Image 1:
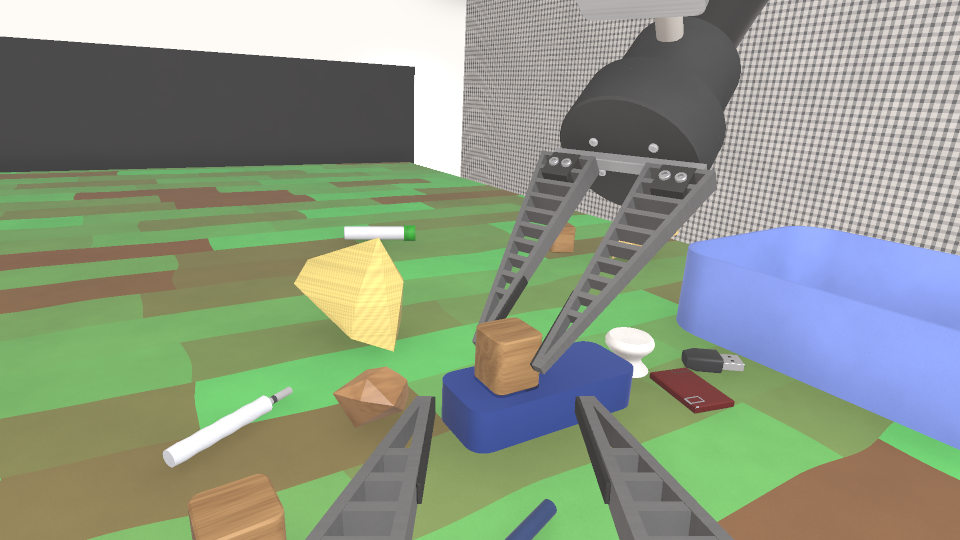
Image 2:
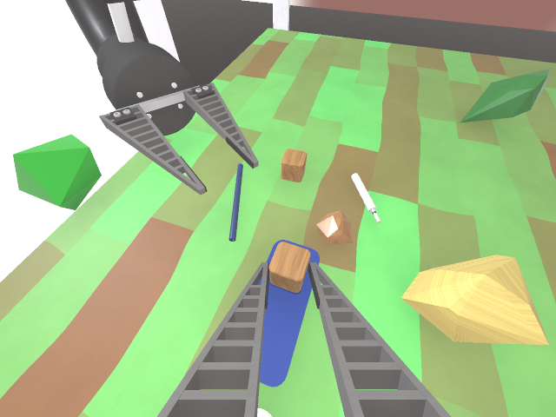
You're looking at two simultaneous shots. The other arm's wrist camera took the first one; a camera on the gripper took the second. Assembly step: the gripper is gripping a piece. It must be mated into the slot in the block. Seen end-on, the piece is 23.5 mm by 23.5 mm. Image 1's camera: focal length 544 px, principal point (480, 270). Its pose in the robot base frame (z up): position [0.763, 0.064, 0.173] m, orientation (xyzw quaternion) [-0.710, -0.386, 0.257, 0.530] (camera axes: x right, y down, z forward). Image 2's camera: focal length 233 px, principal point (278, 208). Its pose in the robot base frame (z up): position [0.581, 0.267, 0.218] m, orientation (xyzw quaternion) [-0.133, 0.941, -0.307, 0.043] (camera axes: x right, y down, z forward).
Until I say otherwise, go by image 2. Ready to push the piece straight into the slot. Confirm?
Yes. It's lined up and straight, so slide it straight in.
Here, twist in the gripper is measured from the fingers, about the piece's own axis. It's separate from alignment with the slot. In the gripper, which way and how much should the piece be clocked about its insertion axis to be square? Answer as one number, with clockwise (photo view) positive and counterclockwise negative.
-21°
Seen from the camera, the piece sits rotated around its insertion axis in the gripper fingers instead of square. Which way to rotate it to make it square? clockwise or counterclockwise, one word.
counterclockwise
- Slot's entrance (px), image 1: (505, 381)
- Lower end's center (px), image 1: (505, 380)
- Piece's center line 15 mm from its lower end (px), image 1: (507, 350)
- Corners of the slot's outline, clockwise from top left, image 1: (469, 374), (513, 364), (543, 387), (497, 400)
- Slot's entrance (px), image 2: (288, 274)
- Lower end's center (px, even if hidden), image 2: (288, 274)
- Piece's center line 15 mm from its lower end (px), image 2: (289, 266)
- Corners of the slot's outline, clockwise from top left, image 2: (279, 255), (309, 265), (299, 296), (267, 284)
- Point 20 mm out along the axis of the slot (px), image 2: (290, 263)
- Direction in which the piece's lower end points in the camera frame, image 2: [0.00, 0.59, 0.81]
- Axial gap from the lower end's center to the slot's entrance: 0.6 mm
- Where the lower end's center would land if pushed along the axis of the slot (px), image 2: (288, 274)
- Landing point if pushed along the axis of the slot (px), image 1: (505, 381)
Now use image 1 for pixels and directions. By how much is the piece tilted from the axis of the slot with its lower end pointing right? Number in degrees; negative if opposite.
0
